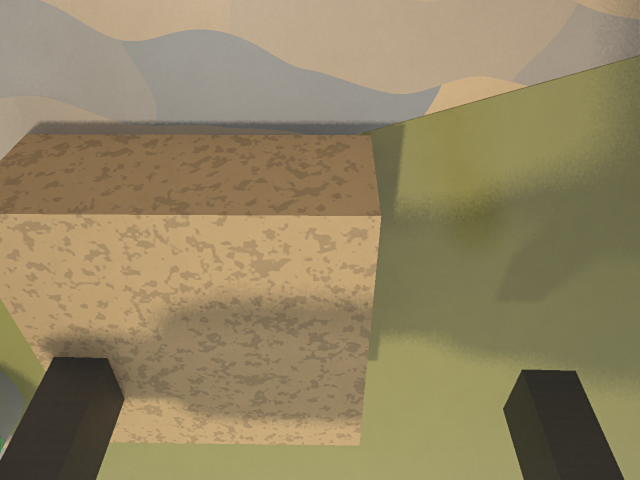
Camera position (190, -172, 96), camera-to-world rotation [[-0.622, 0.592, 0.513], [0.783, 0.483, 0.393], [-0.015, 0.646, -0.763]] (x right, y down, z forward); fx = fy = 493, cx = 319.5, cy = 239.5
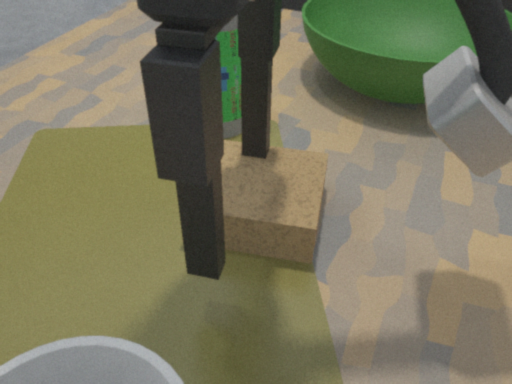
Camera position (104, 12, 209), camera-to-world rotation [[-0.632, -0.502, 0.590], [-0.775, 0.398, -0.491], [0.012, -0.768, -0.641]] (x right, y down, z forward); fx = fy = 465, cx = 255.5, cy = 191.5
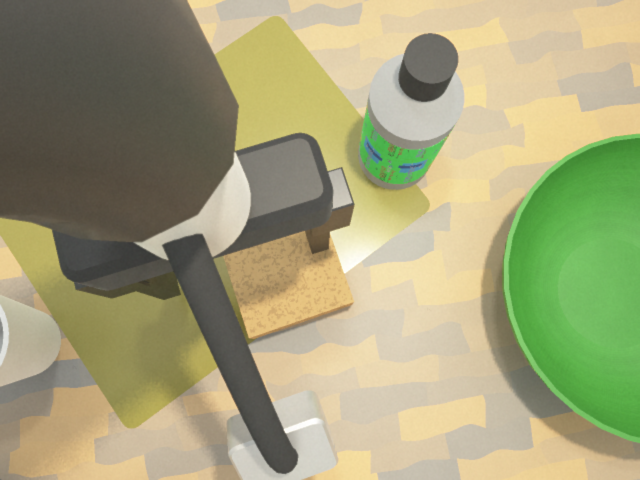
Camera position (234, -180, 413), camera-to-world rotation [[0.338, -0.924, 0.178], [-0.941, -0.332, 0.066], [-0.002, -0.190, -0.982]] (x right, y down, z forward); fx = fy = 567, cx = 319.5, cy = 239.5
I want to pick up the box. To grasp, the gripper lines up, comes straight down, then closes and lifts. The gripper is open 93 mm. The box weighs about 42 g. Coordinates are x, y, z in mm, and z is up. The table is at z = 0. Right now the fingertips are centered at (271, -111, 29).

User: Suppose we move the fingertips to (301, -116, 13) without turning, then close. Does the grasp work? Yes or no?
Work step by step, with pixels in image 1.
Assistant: Open fingertips: (74, 371) and (398, 379)
Their height above the table: 13 mm
Way in: clear.
The fingers overlap it by 16 mm from their tips.
Width at the pads: 75 mm
Once gripped, the pads press on it head-on.
Weight: about 42 g
Center of mass: (212, 308), 30 mm horizontally from the middle of where it's gripped
The pads can hold that.
Answer: Yes

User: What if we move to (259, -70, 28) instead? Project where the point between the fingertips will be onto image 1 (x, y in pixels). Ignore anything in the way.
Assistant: (466, 419)

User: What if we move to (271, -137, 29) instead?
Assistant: (218, 339)
